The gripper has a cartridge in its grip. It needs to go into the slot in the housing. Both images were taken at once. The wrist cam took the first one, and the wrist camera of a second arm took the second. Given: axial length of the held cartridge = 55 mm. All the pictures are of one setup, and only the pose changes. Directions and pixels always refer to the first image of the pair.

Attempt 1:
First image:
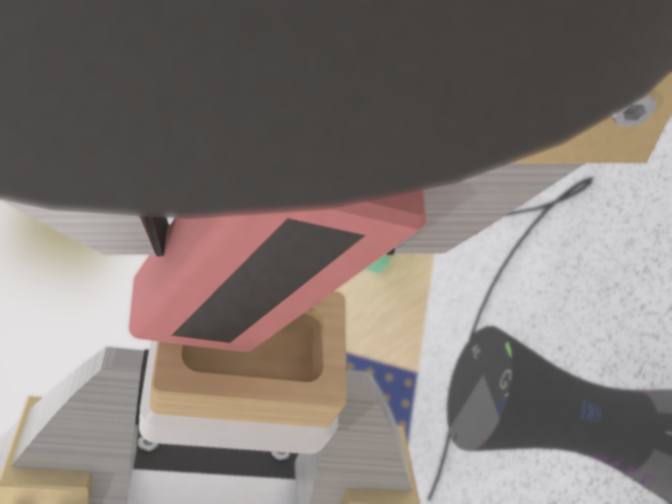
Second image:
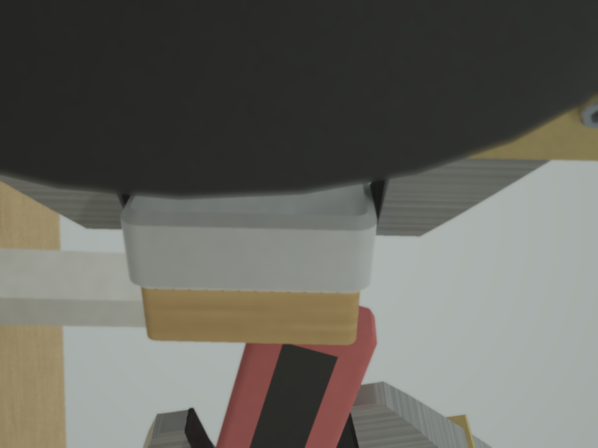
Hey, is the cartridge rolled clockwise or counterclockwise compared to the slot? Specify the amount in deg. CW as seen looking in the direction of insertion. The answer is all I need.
4° counterclockwise
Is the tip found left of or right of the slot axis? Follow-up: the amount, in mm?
11.5 mm left
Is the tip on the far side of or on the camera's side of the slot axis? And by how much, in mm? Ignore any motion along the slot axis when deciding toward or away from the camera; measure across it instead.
0.0 mm
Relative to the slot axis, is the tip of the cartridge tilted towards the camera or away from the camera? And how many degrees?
4° away
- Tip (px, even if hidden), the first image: (193, 314)
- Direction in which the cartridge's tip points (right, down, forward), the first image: [-0.48, 0.39, 0.79]

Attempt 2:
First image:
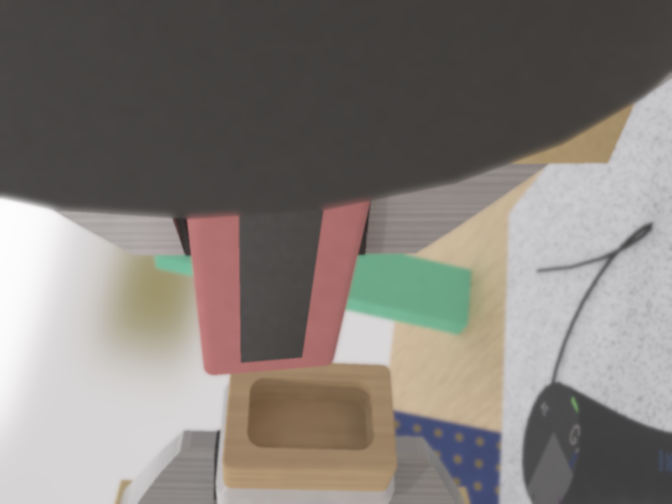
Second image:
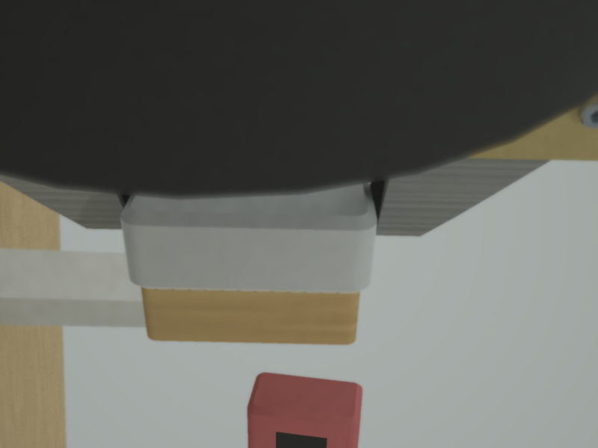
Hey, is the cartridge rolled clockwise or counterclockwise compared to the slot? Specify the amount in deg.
8° counterclockwise
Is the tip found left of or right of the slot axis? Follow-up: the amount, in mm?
9.6 mm left
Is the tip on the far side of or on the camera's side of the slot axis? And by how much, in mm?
0.8 mm to the far side
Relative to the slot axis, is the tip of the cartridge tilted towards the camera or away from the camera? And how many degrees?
2° away
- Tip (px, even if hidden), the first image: (267, 342)
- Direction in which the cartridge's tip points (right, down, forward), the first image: [-0.11, 0.58, 0.81]

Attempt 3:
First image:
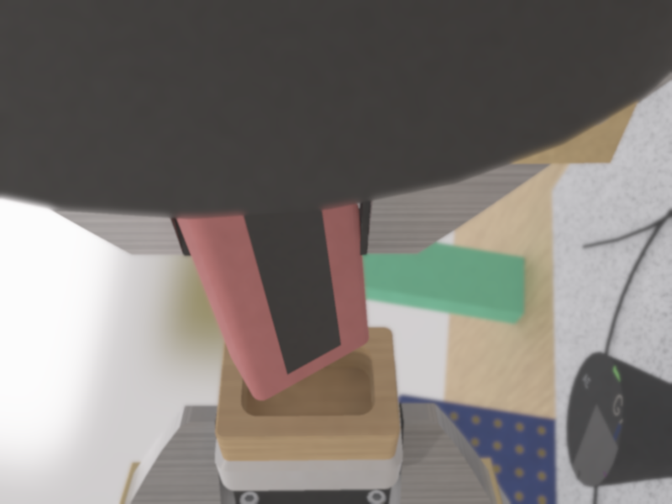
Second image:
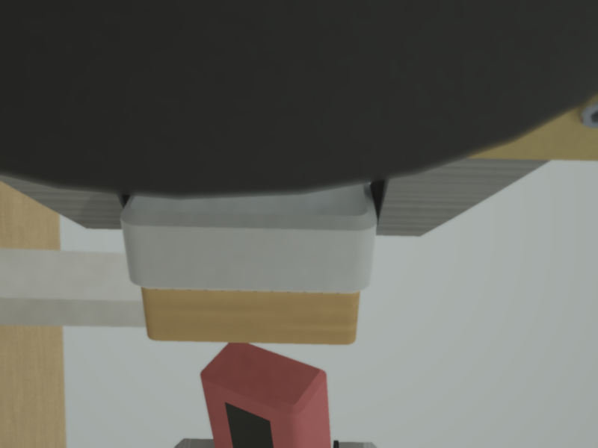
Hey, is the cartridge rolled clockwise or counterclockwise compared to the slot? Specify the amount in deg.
30° counterclockwise
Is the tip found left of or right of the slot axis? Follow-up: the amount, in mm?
1.2 mm left
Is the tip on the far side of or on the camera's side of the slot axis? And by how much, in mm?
1.9 mm to the camera's side
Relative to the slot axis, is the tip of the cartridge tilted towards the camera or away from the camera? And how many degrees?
1° towards
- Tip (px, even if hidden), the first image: (300, 348)
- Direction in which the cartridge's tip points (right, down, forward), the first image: [0.08, 0.62, 0.78]
